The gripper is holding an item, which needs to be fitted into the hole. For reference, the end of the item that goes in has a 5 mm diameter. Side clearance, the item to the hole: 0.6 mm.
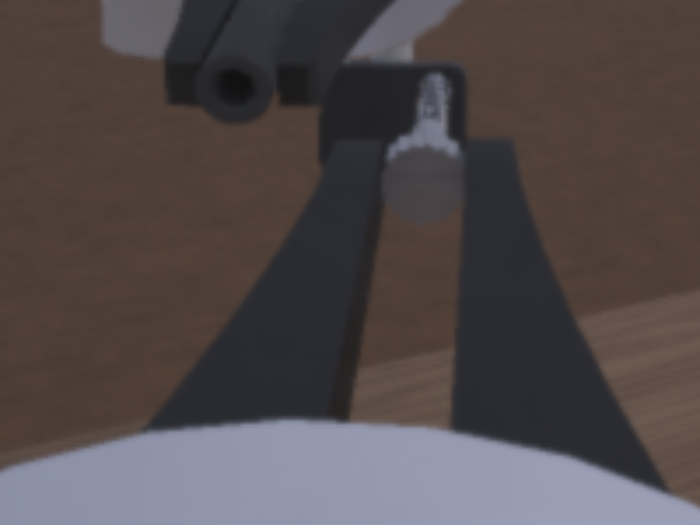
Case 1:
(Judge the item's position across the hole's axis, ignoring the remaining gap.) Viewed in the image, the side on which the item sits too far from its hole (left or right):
Right
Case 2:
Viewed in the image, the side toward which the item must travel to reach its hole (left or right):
Left
